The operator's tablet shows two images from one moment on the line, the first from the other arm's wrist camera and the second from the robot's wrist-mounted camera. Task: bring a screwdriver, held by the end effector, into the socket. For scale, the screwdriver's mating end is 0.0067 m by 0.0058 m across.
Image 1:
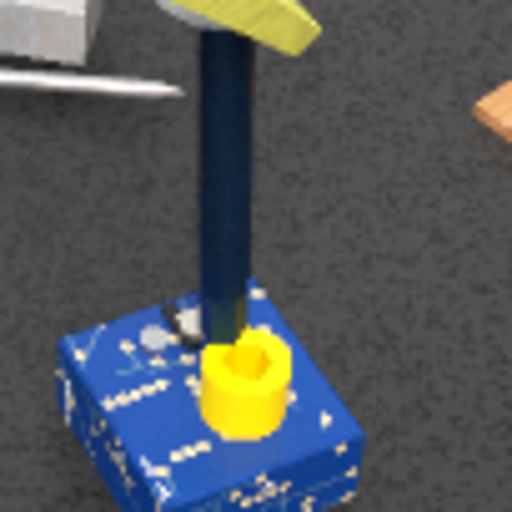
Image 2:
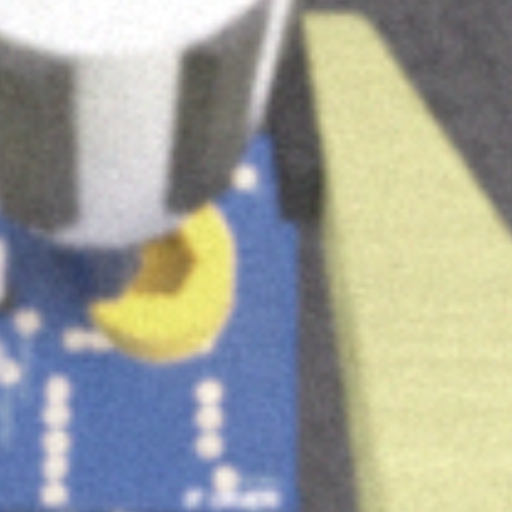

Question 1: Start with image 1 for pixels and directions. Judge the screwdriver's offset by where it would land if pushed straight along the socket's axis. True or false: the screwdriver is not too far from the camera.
False

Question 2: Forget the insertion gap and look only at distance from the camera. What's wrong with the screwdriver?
Too far from the camera.

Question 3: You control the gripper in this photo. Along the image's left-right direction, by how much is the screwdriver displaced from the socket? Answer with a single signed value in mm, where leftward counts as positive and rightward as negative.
+3.7 mm

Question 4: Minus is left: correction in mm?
3.7 mm

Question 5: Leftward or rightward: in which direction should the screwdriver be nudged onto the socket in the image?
Rightward

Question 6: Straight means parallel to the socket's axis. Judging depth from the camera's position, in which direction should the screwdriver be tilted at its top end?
Away from the camera's position

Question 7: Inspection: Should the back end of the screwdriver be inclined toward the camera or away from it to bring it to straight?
The back end should be inclined 4.5° away from the camera.

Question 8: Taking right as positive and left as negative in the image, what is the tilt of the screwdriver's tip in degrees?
2.7°
